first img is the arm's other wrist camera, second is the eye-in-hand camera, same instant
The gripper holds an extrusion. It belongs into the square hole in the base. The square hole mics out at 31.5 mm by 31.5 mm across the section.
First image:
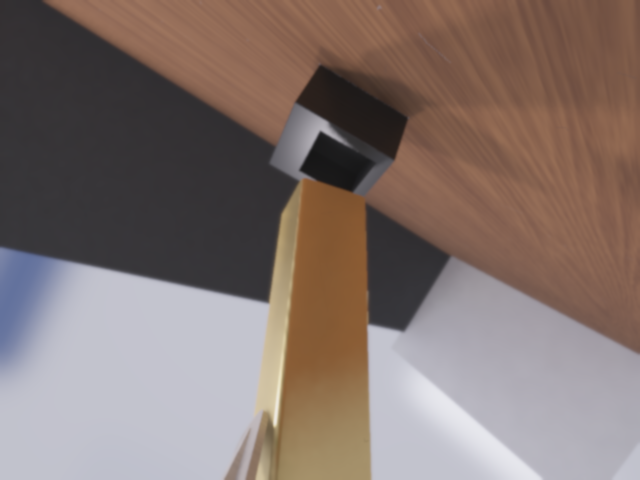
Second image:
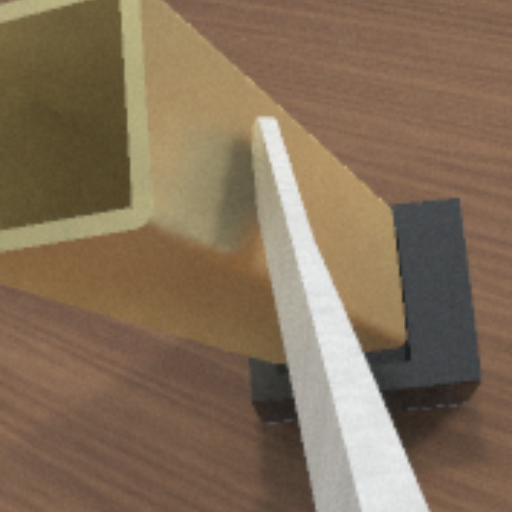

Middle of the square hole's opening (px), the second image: (338, 301)
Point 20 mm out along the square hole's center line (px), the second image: (337, 281)
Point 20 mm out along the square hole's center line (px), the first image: (322, 193)
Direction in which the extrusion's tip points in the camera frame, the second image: [0.43, 0.28, 0.86]
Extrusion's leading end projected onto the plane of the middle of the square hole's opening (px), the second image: (331, 316)
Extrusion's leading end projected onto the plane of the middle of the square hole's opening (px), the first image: (341, 164)
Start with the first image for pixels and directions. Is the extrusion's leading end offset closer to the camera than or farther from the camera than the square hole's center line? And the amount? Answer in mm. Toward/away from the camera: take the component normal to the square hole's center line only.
Closer, 3.2 mm
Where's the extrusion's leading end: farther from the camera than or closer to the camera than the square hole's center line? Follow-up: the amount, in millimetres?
Closer, 3.2 mm
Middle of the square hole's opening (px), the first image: (335, 167)
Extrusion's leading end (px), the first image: (321, 207)
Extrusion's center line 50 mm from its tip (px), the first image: (315, 309)
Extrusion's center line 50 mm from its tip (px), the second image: (249, 240)
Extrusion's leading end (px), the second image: (330, 285)
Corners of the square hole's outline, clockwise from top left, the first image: (320, 129), (376, 162), (348, 198), (298, 170)
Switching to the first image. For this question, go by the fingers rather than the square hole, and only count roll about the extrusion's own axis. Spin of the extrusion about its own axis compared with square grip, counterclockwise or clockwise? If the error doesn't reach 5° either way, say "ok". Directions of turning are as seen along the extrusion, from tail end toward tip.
ok
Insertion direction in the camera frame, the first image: [0.33, -0.75, 0.57]
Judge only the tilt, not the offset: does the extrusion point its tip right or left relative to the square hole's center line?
Left
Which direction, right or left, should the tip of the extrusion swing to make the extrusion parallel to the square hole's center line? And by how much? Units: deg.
Right, 16°
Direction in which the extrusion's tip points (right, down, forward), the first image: [0.07, -0.82, 0.56]
